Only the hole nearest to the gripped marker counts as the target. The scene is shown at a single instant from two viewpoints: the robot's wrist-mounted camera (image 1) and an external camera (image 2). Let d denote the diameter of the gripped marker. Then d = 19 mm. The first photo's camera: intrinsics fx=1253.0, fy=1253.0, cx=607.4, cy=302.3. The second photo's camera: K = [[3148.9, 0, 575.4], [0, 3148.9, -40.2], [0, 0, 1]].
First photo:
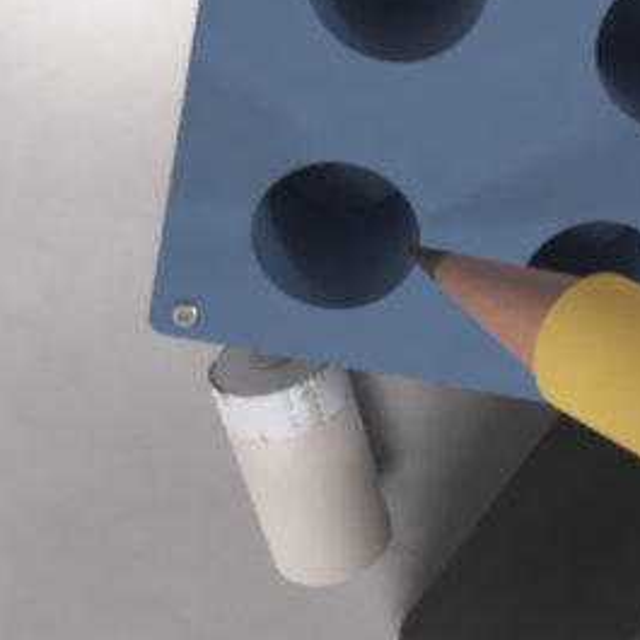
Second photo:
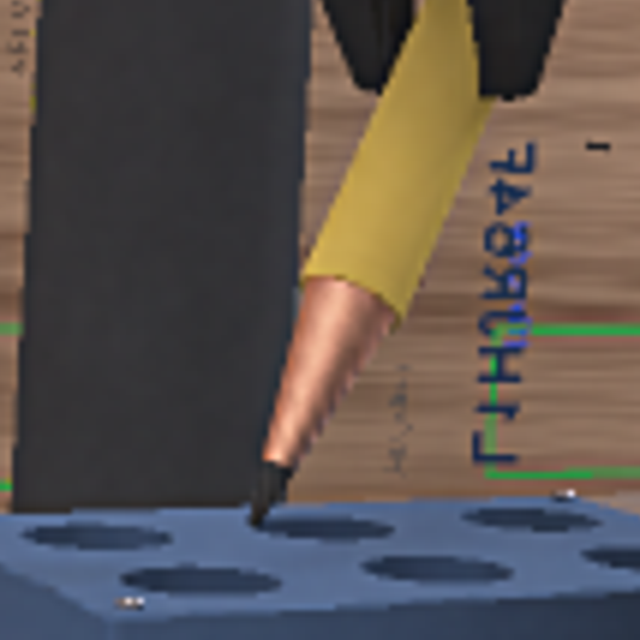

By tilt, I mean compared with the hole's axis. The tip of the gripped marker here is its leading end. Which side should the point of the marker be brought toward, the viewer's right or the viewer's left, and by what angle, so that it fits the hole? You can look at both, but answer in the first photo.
The viewer's right, 32°
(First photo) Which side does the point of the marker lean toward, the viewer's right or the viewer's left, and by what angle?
The viewer's left, 32°
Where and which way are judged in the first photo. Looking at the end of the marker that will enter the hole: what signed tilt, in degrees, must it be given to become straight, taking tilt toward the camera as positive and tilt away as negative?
11°
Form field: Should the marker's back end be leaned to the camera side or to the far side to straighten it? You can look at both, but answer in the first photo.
The back end should be leaned 11° to the far side.
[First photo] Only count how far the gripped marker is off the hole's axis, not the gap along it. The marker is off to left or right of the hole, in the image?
Right
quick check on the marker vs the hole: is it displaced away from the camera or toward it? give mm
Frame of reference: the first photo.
toward the camera, 2.6 mm
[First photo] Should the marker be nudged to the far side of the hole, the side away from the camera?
Yes
